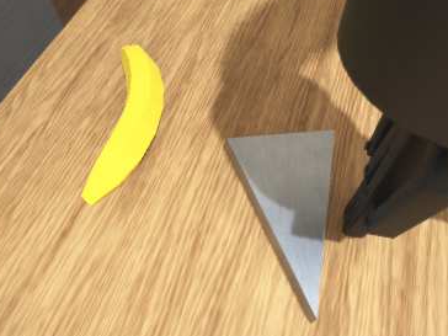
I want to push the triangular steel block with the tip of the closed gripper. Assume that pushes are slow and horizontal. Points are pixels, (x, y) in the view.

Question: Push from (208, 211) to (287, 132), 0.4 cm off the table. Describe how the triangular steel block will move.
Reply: It slides, and turns clockwise by about 40° (seen from above).
